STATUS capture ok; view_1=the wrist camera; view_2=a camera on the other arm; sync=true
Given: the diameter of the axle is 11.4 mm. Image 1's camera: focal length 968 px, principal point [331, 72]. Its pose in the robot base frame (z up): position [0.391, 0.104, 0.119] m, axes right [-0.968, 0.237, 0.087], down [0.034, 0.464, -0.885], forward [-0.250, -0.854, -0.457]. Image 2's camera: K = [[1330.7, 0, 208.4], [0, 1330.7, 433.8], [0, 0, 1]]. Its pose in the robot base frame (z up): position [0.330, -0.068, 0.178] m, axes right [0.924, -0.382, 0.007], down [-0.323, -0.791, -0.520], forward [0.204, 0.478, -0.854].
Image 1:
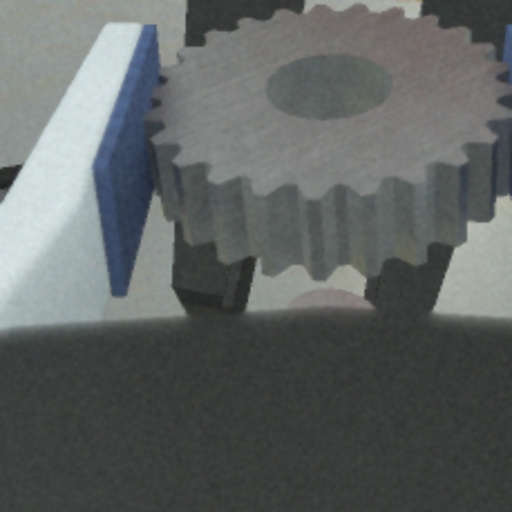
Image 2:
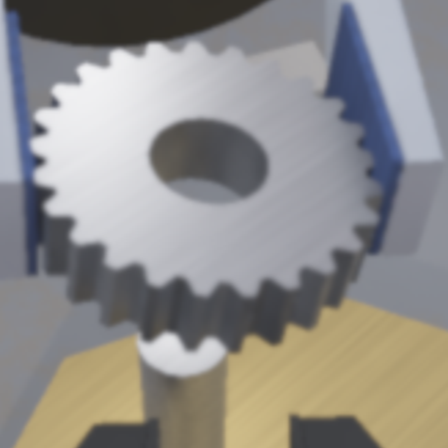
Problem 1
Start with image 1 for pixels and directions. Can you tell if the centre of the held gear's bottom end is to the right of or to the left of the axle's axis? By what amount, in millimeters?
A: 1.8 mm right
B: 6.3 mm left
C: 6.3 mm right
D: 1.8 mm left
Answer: D

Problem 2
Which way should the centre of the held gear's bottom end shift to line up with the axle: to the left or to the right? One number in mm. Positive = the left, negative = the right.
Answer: -1.8

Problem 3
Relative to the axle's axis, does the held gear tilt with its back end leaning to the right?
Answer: No

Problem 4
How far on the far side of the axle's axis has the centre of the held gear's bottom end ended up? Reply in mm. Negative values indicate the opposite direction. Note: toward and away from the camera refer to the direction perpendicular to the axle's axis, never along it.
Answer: 0.1

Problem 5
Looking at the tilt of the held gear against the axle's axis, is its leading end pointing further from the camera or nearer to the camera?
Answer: Further

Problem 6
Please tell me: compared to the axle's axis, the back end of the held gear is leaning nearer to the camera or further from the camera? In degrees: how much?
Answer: 3 deg nearer
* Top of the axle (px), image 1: [332, 320]
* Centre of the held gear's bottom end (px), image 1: [333, 159]
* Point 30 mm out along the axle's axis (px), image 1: [358, 94]
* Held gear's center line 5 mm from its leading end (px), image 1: [331, 119]
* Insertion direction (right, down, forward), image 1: [-0.09, 0.89, 0.46]
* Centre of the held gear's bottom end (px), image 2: [197, 221]
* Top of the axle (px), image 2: [183, 336]
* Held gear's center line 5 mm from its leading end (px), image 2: [203, 188]
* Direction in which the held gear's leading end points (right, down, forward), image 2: [-0.14, 0.57, 0.81]
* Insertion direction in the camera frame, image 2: [-0.01, 0.52, 0.85]
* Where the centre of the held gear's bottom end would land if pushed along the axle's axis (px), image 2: [197, 336]
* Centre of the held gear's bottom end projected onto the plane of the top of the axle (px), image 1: [316, 318]
